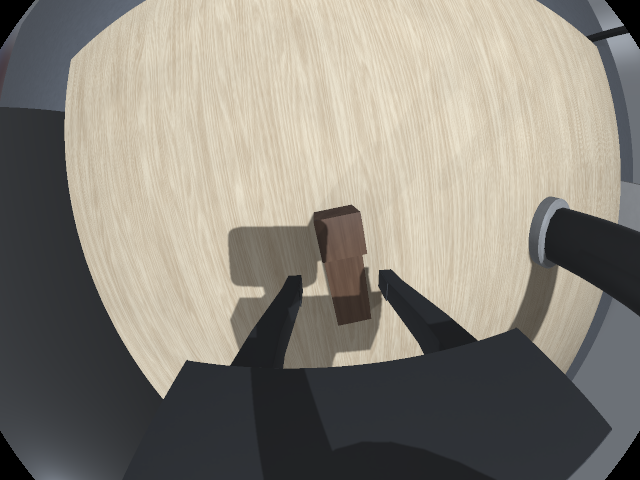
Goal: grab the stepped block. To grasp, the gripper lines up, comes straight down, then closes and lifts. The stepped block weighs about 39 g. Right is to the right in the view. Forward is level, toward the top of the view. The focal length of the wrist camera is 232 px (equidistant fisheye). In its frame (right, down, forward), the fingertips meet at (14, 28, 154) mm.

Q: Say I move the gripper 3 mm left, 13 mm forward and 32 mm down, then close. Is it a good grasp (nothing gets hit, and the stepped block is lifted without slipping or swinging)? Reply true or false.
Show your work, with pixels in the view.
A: Open fingertips: (300, 250) and (366, 246)
Their height above the table: 14 mm
Way in: clear.
The fingers overlap it by 24 mm from their tips.
Width at the pads: 32 mm
Once gripped, the pads press on it about 5° from head-on.
Weight: about 39 g
Center of mass: (343, 257), 10 mm horizontally from the middle of where it's gripped
The pads can hold that.
Answer: true
